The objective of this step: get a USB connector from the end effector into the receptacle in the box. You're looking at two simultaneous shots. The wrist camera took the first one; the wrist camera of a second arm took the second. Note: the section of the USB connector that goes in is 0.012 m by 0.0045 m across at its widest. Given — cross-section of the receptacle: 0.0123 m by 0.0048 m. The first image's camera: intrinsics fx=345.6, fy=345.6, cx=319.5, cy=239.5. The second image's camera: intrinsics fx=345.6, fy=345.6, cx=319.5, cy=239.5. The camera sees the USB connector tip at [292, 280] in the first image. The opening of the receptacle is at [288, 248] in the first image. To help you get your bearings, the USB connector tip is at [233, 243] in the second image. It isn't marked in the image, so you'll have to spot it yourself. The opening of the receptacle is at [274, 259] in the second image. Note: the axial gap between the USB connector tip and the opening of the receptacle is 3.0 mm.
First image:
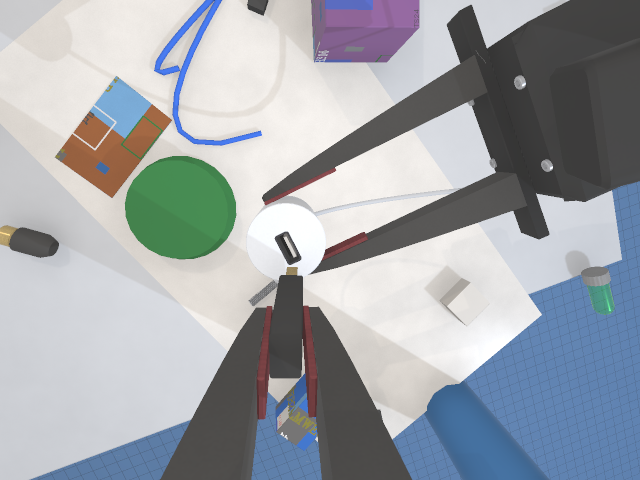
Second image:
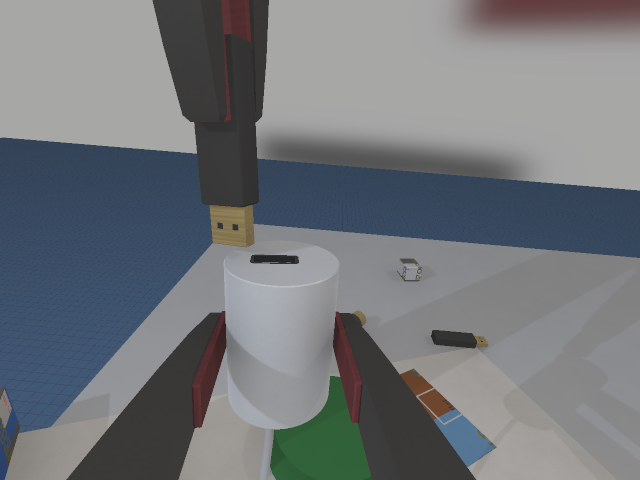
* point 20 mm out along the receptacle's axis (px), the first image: [287, 260]
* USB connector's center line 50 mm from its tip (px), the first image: [286, 348]
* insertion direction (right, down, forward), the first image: [-0.08, -0.19, 0.98]
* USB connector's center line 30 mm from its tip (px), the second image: [226, 138]
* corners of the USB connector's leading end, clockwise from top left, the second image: [212, 243], [221, 239], [255, 243], [246, 247]
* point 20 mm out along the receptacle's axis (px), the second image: [276, 191]
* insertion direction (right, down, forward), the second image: [-0.06, 0.94, 0.34]
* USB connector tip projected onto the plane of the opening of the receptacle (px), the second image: [233, 252]
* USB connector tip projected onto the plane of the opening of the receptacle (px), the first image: [292, 278]
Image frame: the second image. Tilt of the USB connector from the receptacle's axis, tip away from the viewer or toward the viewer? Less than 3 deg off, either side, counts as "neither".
toward
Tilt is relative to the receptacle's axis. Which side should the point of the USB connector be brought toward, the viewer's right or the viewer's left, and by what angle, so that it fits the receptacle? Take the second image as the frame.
The viewer's left, 3°
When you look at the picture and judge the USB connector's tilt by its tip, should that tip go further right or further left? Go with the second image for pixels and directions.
The tip should go further left.
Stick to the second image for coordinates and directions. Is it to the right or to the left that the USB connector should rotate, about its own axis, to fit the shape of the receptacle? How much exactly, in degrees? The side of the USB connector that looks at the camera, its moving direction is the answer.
right, 27 deg
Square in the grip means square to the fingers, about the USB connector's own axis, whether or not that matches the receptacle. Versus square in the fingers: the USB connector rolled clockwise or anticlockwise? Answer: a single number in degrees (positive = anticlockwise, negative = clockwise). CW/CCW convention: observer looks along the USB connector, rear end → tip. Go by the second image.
0
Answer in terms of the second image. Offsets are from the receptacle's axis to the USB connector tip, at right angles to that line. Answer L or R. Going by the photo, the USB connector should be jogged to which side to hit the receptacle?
R
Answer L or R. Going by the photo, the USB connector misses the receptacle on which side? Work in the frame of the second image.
L
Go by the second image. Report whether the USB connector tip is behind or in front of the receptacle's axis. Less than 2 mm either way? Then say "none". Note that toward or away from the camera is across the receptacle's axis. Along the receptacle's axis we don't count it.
behind
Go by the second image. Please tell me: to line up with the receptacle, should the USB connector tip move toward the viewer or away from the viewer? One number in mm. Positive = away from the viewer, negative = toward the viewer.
-5
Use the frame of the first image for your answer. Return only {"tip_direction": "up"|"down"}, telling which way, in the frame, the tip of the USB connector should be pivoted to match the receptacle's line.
{"tip_direction": "down"}
